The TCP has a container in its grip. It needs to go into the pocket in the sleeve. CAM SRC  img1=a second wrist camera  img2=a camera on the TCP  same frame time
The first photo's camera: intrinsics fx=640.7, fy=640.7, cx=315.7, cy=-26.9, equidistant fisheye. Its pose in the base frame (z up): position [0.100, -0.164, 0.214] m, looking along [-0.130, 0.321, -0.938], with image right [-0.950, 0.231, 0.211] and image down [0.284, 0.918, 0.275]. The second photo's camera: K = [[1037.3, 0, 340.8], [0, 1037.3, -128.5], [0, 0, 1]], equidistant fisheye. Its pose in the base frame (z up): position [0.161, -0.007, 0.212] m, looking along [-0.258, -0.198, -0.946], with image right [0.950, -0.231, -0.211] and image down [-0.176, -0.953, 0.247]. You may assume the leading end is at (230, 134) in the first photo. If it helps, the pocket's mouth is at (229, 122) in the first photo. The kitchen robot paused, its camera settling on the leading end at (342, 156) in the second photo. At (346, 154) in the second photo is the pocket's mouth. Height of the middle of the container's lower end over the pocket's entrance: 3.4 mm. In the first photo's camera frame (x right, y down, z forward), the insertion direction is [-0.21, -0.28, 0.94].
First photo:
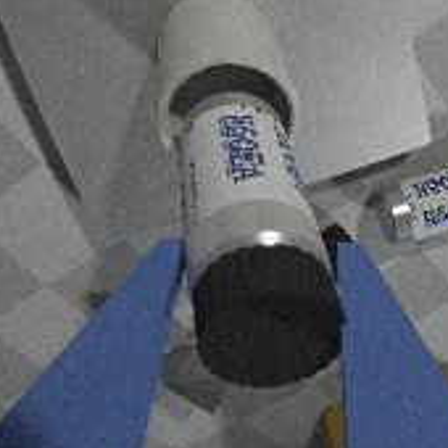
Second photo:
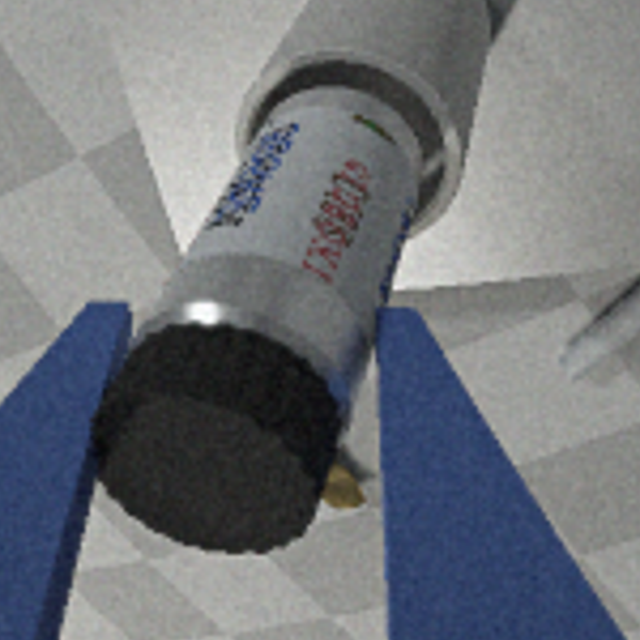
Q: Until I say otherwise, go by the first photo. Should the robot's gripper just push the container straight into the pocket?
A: Yes. It's lined up and straight, so slide it straight in.
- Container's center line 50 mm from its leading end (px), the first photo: (256, 265)
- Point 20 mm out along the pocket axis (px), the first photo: (237, 164)
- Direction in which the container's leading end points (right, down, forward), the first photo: [-0.21, -0.28, 0.94]
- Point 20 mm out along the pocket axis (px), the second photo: (317, 222)
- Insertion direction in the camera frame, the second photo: [0.21, -0.25, 0.95]
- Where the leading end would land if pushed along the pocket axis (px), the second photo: (346, 145)
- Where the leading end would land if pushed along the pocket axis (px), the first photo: (229, 128)
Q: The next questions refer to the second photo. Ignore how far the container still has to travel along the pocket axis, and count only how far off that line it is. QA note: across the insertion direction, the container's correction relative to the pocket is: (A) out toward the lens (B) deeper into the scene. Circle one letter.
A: B
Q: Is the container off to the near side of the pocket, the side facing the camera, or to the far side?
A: near
